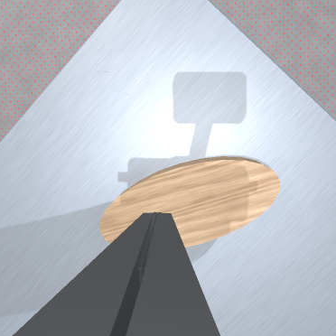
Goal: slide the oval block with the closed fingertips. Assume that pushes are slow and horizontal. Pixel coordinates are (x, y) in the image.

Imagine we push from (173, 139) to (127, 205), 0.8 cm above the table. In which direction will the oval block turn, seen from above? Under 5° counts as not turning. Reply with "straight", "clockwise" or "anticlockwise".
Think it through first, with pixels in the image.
In the image, it goes mostly down.
The center of mass is at (188, 202).
The push's line passes left of the center of mass.
Pushing down, left of the center of mass, turns it counterclockwise.
Answer: anticlockwise
